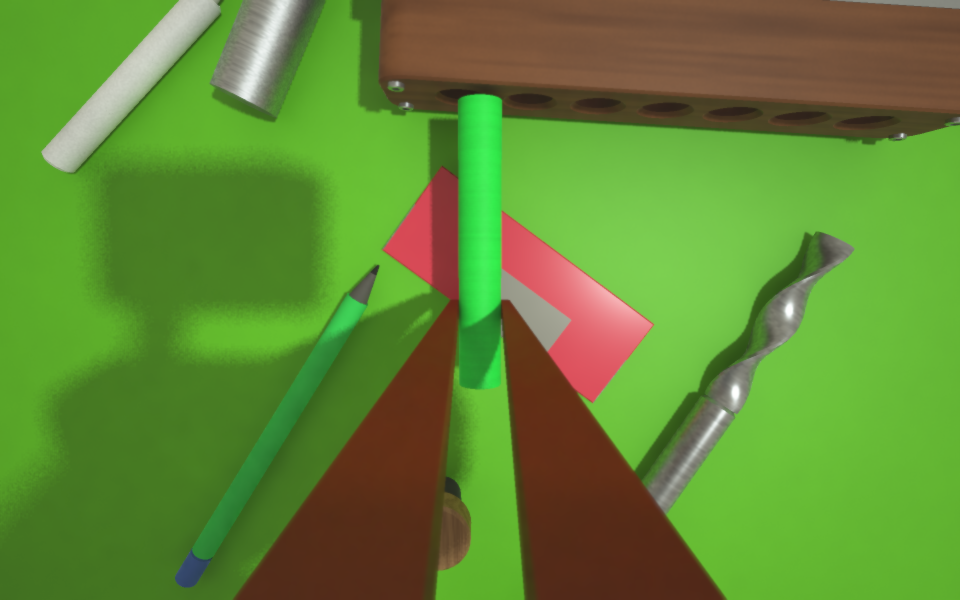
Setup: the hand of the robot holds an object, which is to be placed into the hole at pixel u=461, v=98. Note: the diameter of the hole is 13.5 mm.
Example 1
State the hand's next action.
Swing the object's back end 3 deg to the left, pivoting on its tip. Move the object 5.3 mm to the left and 5.6 mm further from the camera. Then guide it straight in.
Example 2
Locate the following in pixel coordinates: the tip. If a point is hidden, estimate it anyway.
(480, 101)
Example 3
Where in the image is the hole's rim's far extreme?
(462, 104)
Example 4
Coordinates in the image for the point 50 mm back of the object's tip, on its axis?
(480, 275)
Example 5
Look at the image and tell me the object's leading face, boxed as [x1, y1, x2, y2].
[458, 94, 501, 107]
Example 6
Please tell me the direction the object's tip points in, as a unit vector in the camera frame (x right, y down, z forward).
[0.00, -1.00, -0.10]
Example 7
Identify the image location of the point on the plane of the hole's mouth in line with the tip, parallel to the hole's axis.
(480, 93)
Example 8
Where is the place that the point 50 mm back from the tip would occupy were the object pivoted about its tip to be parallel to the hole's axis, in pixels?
(470, 274)
